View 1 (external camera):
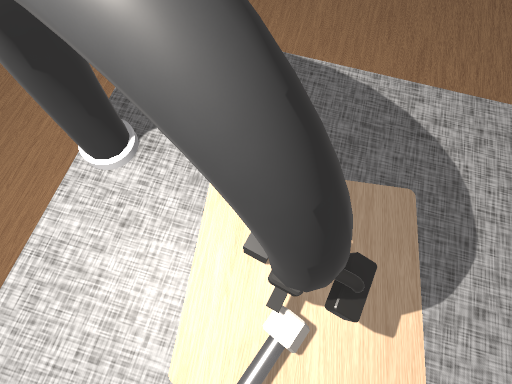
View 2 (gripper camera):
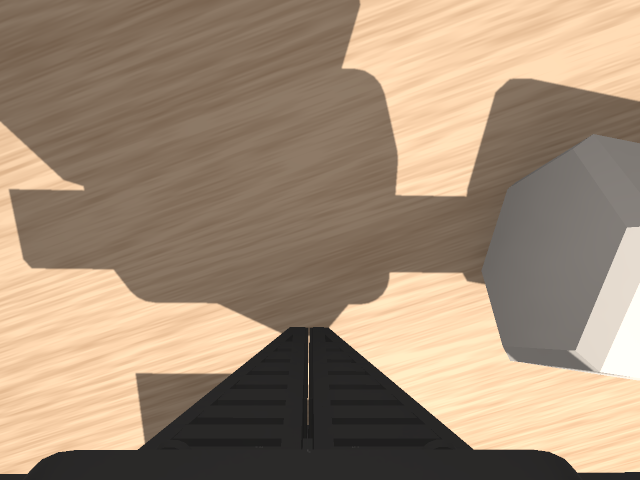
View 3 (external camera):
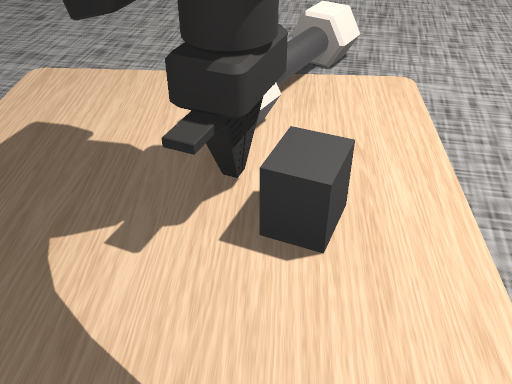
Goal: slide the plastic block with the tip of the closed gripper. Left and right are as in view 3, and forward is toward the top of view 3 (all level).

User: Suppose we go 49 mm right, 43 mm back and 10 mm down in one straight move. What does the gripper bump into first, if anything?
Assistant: The plastic block
